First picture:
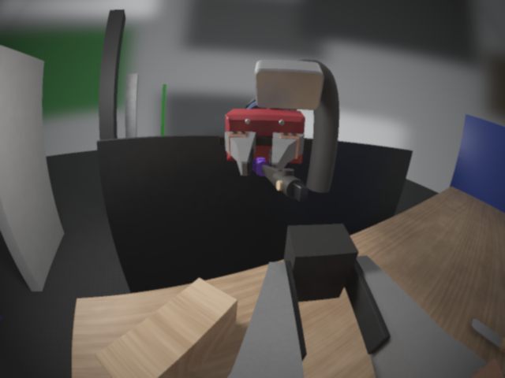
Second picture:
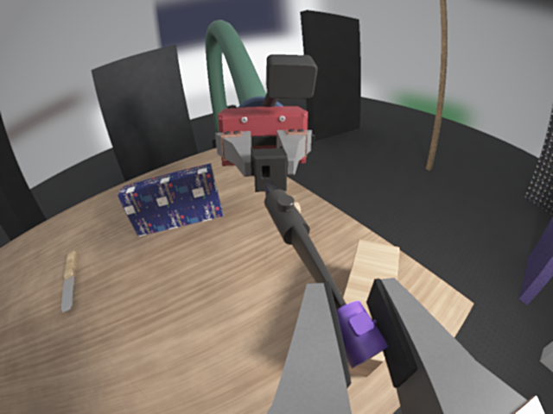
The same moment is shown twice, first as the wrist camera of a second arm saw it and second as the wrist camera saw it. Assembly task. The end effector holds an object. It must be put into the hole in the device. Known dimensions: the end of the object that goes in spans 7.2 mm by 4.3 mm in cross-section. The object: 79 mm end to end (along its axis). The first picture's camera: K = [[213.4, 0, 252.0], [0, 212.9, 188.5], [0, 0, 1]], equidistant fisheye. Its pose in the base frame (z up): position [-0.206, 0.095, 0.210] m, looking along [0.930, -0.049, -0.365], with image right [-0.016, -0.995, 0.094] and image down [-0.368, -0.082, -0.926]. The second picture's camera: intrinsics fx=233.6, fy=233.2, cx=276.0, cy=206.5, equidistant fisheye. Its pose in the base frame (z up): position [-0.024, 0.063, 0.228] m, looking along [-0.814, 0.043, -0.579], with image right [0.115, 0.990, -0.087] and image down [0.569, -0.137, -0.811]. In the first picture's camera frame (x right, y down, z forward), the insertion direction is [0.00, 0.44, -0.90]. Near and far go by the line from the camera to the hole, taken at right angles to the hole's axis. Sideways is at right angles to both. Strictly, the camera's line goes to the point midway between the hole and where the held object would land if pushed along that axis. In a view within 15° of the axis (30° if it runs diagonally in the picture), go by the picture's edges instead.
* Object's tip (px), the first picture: (303, 194)
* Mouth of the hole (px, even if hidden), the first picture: (319, 243)
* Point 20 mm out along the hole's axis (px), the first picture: (307, 214)
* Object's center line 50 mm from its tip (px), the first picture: (269, 172)
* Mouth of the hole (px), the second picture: (265, 172)
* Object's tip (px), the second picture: (269, 188)
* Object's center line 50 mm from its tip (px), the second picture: (321, 276)
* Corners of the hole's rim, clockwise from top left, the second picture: (261, 166), (269, 165), (269, 177), (261, 178)
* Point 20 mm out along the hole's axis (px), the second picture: (268, 186)
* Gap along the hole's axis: 30.5 mm
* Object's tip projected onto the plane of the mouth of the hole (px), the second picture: (265, 165)
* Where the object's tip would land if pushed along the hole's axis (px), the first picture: (321, 234)
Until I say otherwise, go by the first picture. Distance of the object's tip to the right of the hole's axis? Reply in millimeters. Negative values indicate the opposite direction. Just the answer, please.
2.0
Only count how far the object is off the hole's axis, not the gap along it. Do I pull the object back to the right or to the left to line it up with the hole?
left
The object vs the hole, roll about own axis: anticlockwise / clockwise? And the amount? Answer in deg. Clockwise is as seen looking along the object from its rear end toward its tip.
Anticlockwise, 4°
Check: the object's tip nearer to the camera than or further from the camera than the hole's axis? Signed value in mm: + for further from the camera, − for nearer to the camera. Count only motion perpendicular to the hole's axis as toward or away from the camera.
-3.6
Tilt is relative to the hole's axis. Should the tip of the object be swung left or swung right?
It should be swung left.
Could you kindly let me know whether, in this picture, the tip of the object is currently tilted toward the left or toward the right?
The tip is tilted toward the right.
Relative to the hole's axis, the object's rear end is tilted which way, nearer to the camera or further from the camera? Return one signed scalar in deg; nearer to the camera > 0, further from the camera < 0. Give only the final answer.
-1
